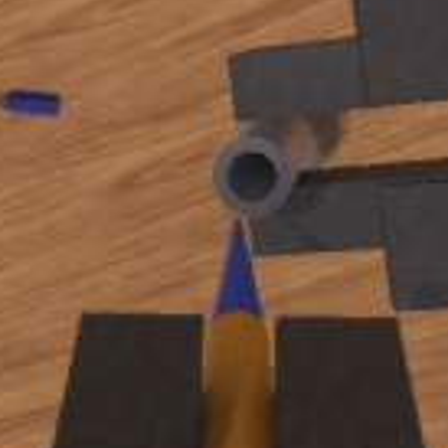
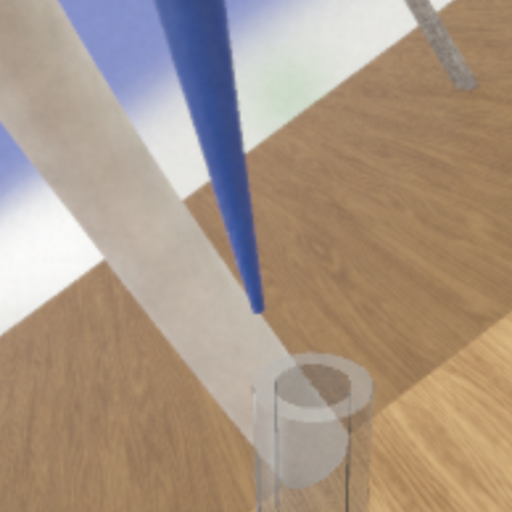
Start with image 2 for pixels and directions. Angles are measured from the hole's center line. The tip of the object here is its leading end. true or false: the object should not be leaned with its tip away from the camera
true
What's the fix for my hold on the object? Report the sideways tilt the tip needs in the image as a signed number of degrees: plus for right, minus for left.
-8.7°
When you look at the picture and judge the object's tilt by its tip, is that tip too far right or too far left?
The tip is too far right.
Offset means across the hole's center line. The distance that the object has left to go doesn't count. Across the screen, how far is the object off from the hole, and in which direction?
6 mm to the left
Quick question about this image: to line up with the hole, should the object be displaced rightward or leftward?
It should be displaced rightward.
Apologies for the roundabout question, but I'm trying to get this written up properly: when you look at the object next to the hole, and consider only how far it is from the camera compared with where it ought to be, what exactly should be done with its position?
Move it closer to the camera
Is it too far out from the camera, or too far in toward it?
Too far out from the camera, 2 mm.
